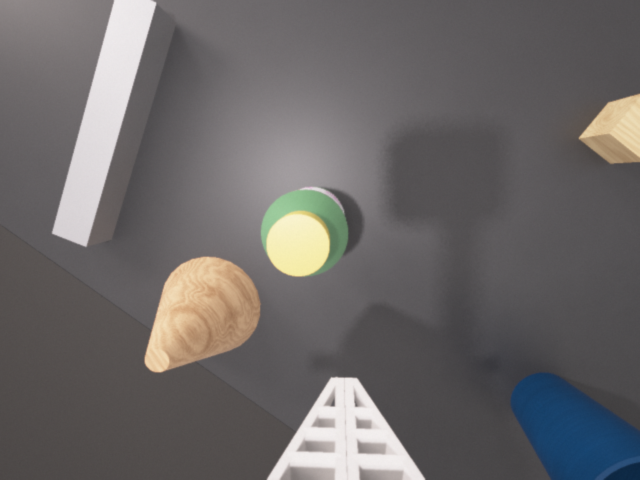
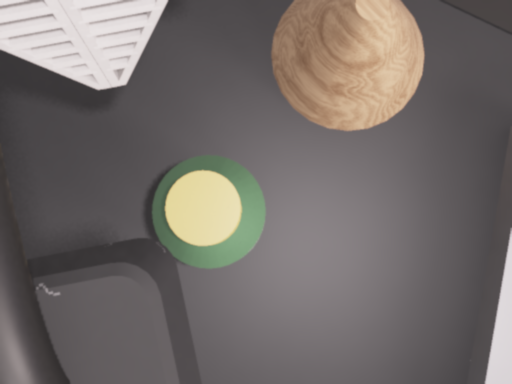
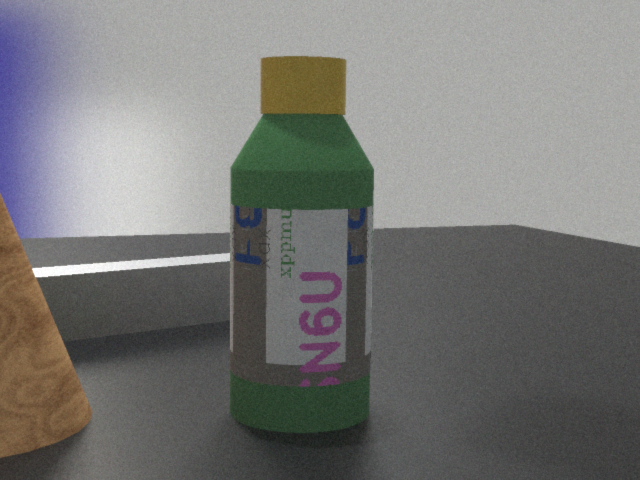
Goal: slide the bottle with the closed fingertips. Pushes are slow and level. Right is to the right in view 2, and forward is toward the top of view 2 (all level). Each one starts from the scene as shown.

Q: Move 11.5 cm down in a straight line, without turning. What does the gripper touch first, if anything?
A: Nothing

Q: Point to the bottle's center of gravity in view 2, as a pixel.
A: [213, 214]

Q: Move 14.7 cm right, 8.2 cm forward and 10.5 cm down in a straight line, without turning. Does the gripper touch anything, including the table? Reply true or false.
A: true

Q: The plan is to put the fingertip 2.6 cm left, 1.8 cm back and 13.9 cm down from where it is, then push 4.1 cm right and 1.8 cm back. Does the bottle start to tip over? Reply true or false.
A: false

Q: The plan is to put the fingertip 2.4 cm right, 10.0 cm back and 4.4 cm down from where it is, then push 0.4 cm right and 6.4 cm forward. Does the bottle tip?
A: Yes
